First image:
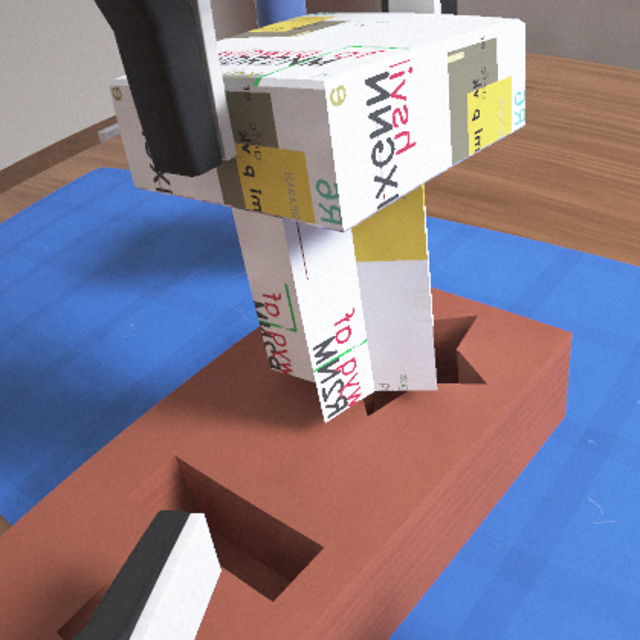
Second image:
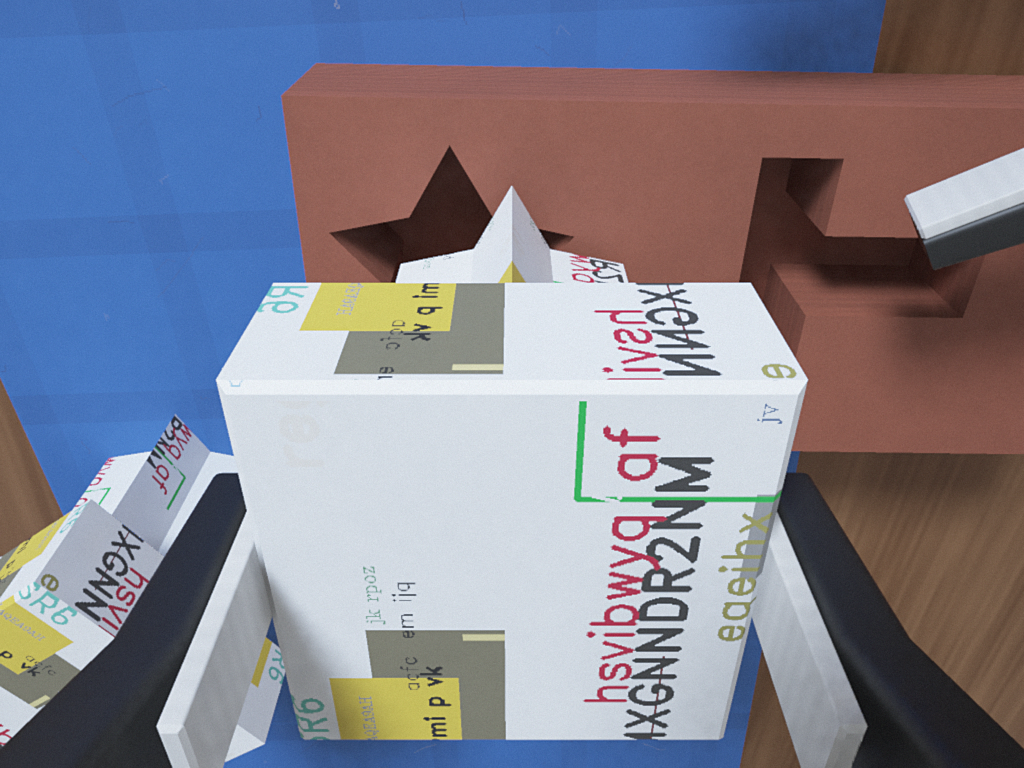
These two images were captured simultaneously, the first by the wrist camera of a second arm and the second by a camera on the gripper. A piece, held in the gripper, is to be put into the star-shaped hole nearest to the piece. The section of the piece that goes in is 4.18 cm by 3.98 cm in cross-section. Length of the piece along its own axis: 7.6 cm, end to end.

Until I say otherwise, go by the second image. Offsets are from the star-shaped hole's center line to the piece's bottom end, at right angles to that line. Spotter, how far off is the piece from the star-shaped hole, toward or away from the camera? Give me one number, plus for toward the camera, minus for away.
-2.7 mm
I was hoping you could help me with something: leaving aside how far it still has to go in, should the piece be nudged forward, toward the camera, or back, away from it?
forward
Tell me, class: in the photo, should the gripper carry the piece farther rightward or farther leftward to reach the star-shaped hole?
It should carry it farther leftward.
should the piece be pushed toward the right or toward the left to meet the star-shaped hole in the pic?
toward the left
